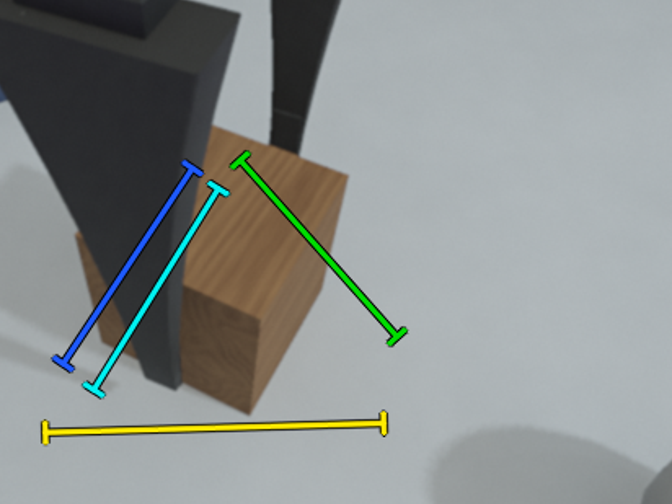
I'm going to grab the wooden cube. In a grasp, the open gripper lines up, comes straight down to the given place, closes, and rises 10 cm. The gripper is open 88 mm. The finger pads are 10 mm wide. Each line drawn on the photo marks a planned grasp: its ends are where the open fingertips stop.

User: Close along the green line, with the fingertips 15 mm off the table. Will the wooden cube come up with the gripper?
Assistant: No.
